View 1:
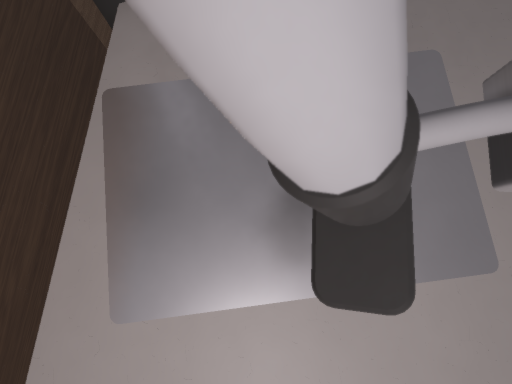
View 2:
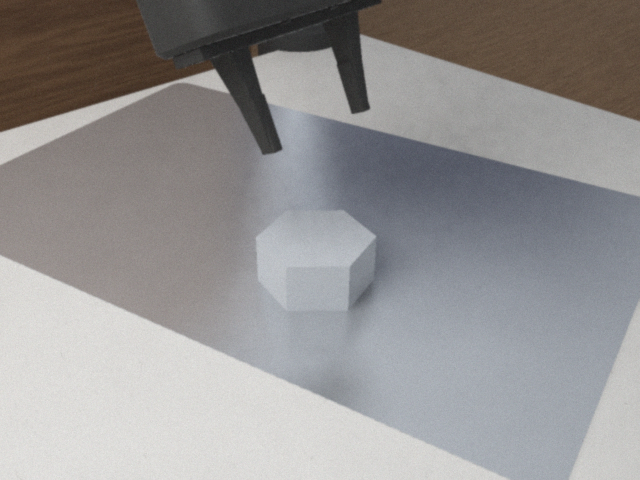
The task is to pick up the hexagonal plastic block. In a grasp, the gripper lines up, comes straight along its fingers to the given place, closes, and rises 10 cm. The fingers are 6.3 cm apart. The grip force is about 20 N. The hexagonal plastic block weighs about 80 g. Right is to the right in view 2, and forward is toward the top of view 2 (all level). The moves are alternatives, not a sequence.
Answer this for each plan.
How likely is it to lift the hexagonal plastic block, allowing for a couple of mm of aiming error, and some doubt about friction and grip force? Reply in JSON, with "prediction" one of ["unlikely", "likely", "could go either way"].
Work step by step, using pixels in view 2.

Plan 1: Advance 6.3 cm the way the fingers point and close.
Open fingertips: [316, 266] and [390, 219]
Their height above the table: 3.6 cm
Way in: clear.
Between the pads: nothing. They close 0.6 cm short of it.
Answer: {"prediction": "unlikely"}

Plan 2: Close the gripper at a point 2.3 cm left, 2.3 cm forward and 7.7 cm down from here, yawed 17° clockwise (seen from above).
Open fingertips: [233, 245] and [325, 217]
Their height above the table: 1.7 cm
Way in: clear.
The fingers overlap it by 0.8 cm from their tips.
They only catch its edge, so the first finger pushes it aside.
Answer: {"prediction": "unlikely"}
